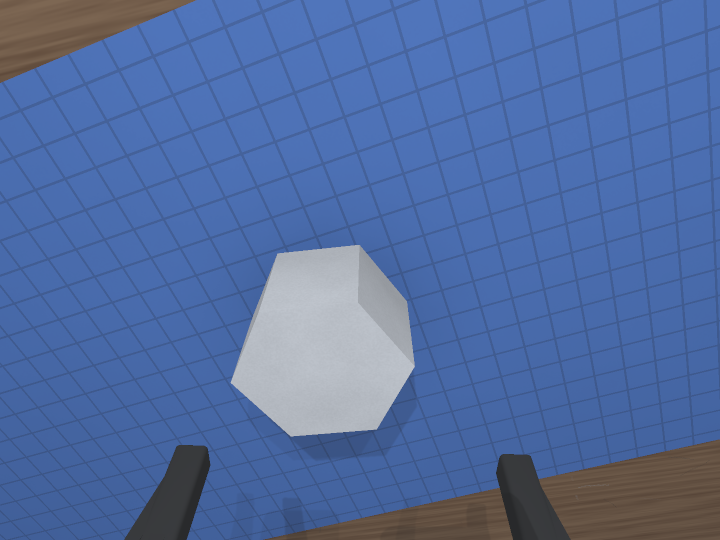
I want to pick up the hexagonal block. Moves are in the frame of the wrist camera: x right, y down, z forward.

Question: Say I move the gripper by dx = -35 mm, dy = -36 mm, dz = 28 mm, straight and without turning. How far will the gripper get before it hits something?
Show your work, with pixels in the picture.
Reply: Path of the gripper's tip: [353, 459] to [239, 307]
Height above the table: 89 mm to 48 mm
Nothing is in the way.
Answer: All the way

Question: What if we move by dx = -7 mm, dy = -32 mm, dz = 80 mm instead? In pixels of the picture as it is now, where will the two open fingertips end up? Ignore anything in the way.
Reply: [247, 306] and [427, 311]

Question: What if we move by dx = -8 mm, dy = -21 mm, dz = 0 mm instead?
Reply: [179, 370] and [467, 378]
